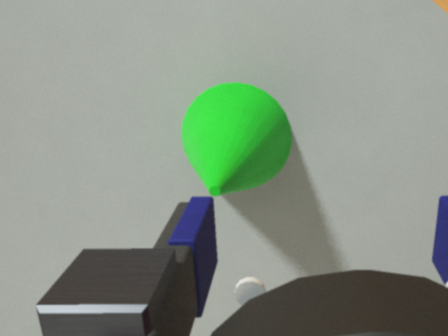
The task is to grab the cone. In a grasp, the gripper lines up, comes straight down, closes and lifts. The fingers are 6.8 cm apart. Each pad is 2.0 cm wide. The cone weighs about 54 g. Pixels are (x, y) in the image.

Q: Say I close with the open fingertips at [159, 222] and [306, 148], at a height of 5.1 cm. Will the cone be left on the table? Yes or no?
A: No
